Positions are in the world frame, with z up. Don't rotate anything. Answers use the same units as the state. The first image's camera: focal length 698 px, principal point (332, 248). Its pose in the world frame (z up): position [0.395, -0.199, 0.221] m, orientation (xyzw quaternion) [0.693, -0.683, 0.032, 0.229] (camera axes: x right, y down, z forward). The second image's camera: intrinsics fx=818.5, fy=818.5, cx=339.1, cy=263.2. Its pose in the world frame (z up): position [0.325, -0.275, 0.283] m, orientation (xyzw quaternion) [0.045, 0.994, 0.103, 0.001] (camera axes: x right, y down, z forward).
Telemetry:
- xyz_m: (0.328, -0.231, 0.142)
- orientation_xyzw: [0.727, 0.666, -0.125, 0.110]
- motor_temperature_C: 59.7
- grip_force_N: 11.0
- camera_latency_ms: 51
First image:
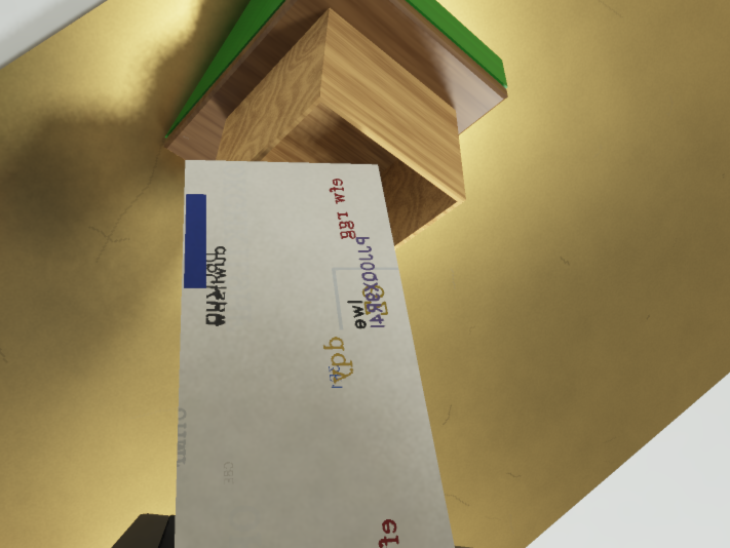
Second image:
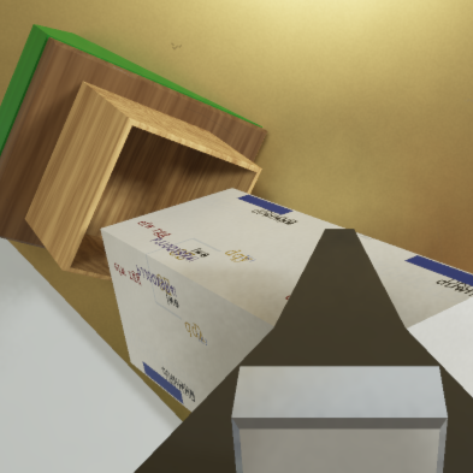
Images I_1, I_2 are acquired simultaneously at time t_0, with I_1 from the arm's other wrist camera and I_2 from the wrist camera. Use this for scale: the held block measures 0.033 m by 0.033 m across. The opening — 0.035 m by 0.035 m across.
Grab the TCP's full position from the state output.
(0.328, -0.231, 0.142)
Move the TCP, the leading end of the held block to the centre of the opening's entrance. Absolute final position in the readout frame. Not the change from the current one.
(0.331, -0.244, 0.138)
